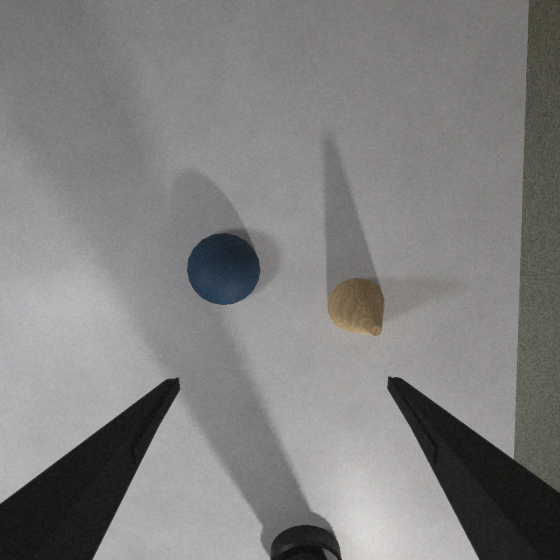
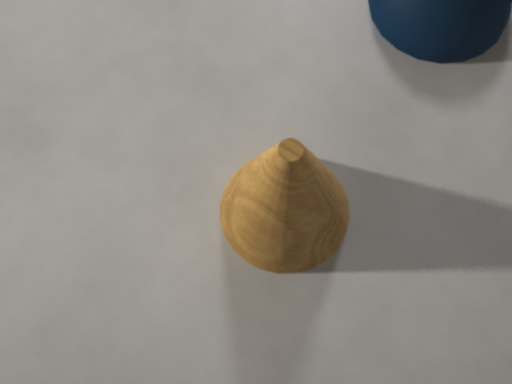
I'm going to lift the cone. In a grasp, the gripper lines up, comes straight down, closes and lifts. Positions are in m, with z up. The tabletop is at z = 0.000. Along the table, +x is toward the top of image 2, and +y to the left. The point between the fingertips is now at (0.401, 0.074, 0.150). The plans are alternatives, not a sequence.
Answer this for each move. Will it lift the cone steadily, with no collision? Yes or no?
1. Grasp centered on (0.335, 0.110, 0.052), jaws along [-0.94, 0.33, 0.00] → Yes
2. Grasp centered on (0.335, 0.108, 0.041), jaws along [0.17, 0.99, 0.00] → Yes
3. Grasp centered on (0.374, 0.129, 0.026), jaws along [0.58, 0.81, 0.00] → No
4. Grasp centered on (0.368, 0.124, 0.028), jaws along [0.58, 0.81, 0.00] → No
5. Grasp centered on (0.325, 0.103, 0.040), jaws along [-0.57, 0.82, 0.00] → No
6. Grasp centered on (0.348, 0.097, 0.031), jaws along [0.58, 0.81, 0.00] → No
